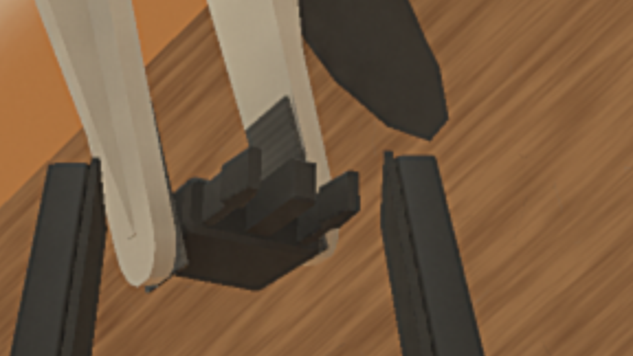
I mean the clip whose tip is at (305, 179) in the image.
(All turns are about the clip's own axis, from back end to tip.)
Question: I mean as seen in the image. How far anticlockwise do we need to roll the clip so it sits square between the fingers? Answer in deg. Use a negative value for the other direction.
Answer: +17
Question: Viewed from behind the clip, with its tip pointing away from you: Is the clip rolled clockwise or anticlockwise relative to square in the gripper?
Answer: anticlockwise
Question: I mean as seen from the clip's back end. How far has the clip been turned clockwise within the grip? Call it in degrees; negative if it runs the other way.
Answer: -17
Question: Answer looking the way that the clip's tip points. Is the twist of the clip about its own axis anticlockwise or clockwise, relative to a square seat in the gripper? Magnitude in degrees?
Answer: 17° anticlockwise
